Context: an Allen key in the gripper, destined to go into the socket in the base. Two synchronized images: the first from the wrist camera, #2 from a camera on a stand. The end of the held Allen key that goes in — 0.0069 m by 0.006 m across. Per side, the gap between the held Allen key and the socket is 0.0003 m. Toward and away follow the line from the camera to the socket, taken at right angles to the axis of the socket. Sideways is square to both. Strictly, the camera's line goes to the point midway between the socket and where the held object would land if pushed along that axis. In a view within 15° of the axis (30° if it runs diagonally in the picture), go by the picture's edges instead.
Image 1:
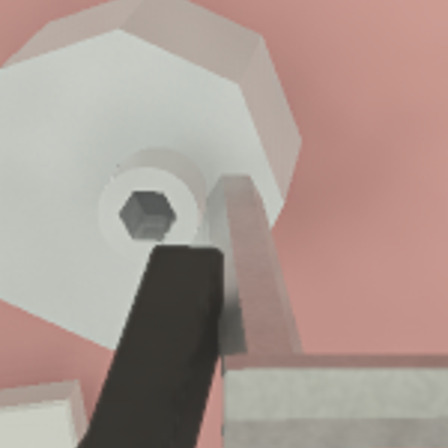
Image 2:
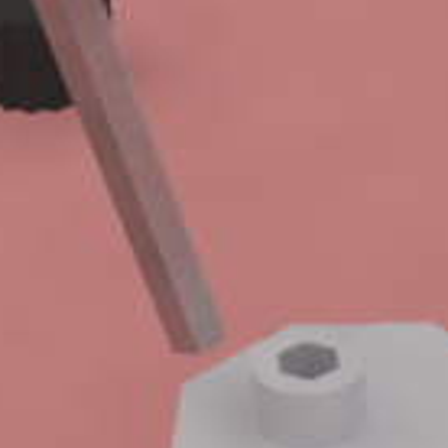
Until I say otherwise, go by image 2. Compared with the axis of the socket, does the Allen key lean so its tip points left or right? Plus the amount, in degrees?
right, 13°

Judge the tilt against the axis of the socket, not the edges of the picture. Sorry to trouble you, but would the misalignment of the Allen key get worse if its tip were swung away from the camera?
Yes

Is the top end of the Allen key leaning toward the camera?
Yes

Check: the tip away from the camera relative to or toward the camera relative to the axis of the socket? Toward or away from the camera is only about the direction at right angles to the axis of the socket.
away
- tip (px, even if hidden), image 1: [234, 198]
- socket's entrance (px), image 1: [147, 216]
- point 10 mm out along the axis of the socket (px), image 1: [131, 248]
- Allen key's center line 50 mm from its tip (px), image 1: [255, 315]
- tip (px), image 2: [199, 339]
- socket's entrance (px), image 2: [308, 360]
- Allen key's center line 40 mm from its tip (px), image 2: [82, 37]
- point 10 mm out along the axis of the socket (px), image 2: [304, 283]
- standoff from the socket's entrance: 2.8 mm
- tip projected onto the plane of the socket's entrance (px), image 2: [201, 360]
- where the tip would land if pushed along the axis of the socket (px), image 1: [237, 190]

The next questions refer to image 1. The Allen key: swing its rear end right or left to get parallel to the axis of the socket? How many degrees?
left, 5°
